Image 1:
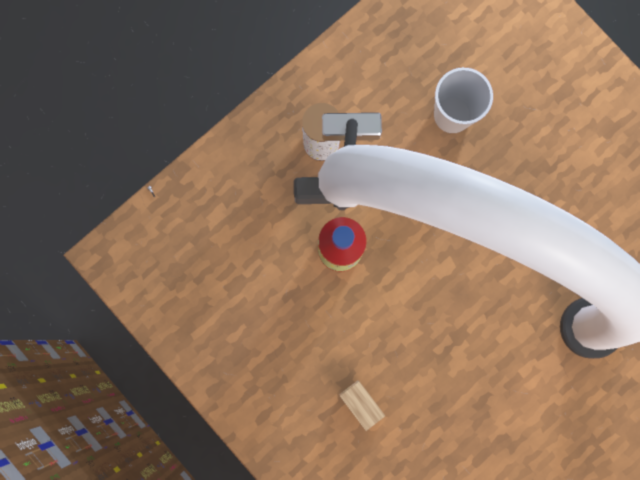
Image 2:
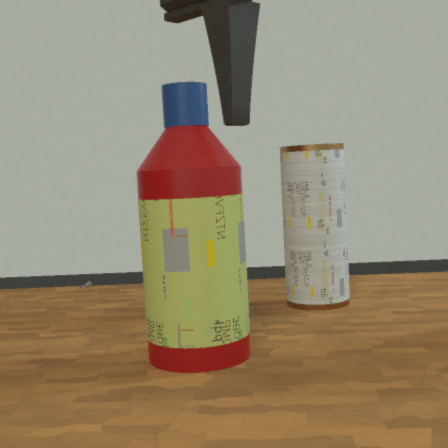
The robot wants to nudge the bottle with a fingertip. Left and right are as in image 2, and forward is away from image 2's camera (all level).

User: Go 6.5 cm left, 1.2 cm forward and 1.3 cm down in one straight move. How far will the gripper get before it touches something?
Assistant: All the way
